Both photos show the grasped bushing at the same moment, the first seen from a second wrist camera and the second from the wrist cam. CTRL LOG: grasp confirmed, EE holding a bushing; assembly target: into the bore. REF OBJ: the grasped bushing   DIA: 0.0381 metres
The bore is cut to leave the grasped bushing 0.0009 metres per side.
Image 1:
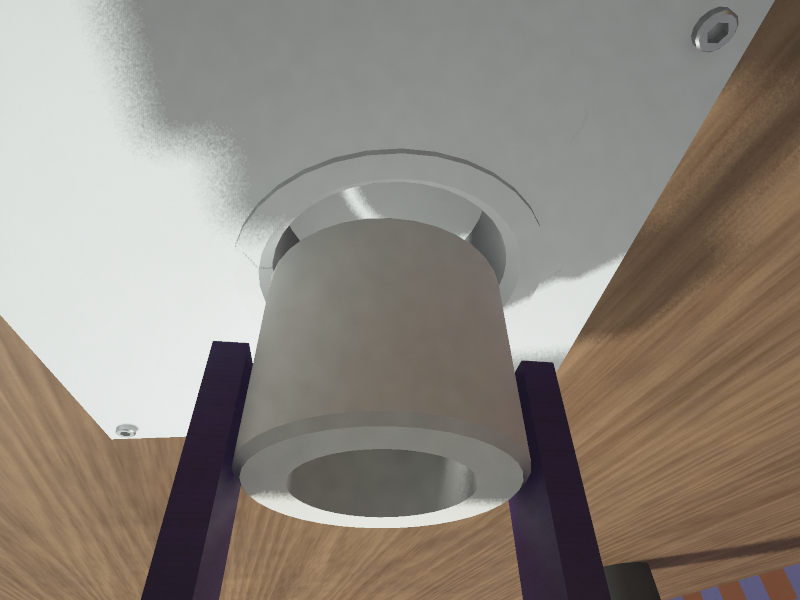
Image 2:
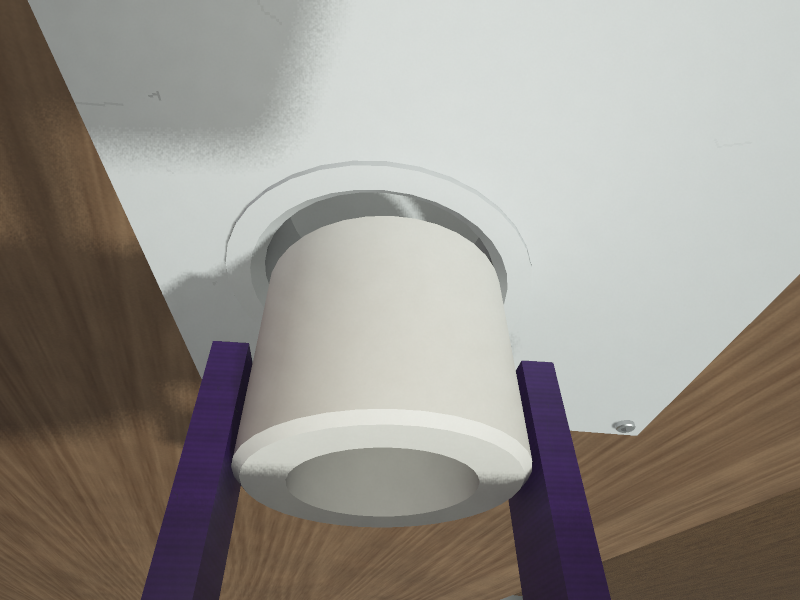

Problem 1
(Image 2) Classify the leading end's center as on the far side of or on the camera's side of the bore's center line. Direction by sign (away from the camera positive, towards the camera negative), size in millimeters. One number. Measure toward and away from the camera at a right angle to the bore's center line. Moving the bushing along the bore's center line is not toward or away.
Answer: -1.3
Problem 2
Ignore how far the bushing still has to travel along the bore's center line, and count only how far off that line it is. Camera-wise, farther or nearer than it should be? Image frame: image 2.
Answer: Nearer
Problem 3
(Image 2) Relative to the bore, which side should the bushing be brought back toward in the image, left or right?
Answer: Left
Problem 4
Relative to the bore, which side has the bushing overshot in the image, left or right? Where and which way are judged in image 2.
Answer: Right
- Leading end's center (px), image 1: [384, 305]
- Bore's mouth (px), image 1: [391, 285]
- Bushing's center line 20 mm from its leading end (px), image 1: [383, 413]
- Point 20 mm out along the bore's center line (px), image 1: [399, 388]
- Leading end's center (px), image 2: [385, 303]
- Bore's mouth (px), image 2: [378, 293]
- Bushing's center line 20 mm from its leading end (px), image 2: [383, 412]
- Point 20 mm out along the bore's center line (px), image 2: [368, 394]
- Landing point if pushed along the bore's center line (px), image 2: [386, 288]
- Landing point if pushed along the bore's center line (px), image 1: [383, 290]
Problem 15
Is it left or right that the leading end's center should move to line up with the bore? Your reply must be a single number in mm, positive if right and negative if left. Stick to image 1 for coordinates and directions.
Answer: +1.4
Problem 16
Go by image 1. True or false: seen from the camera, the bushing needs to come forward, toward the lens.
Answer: True
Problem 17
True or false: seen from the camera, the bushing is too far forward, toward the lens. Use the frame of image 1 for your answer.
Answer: False
